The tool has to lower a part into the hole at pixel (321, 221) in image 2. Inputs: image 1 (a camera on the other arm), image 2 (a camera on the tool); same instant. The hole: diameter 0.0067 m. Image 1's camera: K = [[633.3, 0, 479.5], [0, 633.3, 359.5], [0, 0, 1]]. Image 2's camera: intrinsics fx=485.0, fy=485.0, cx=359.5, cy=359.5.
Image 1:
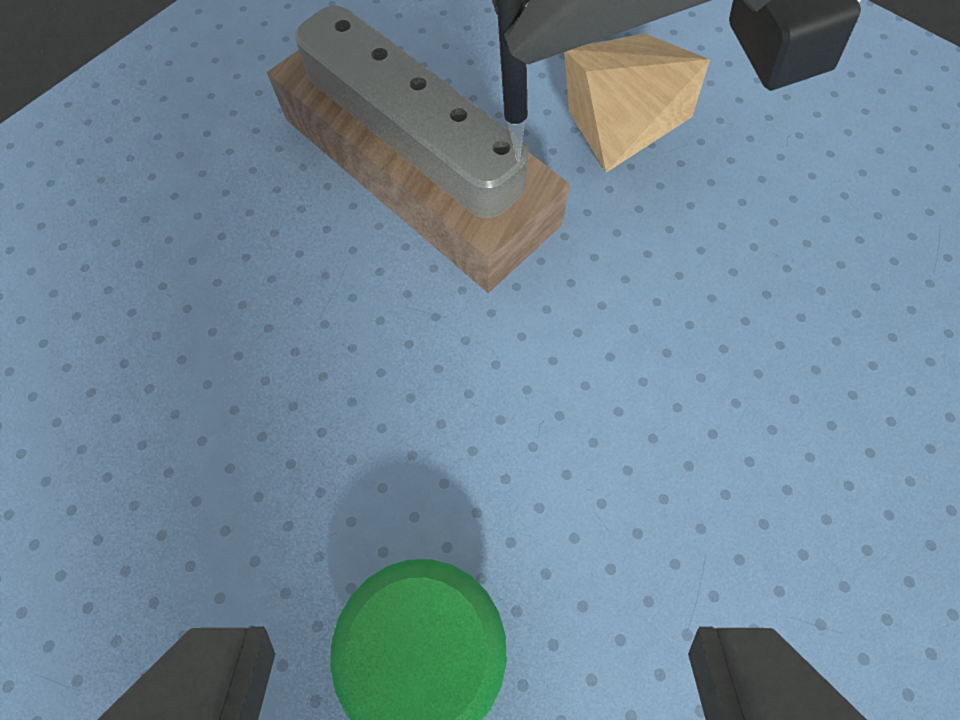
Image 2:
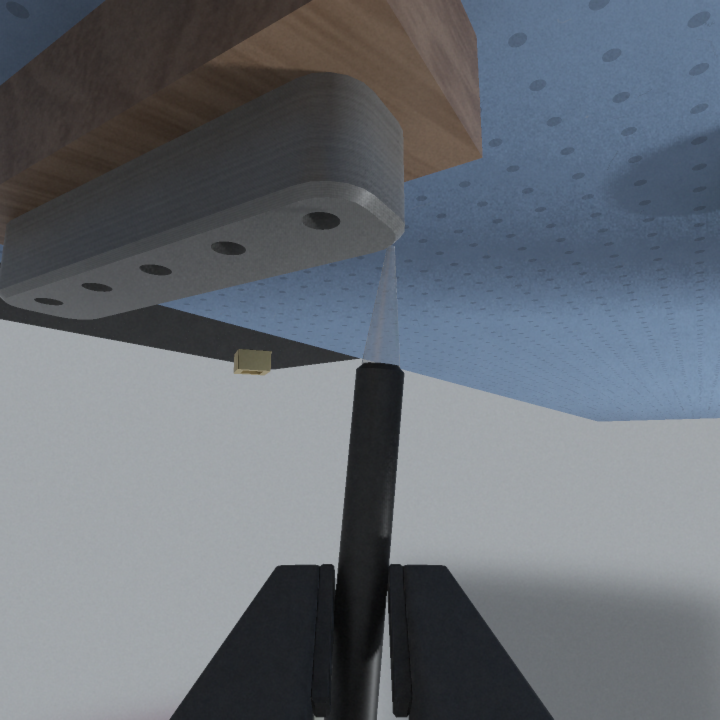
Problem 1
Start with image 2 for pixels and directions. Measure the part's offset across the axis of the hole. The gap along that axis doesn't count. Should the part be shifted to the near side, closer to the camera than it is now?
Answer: No
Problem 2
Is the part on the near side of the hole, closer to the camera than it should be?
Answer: Yes
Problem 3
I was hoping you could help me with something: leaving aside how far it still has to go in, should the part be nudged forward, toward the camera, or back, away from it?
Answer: back
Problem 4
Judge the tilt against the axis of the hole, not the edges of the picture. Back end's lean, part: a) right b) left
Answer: b
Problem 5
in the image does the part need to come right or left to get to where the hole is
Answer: left
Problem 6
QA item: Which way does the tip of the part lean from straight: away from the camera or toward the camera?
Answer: The tip leans 3° toward the camera.
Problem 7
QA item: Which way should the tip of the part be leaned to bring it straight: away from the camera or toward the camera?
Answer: The tip should be leaned 3° away from the camera.
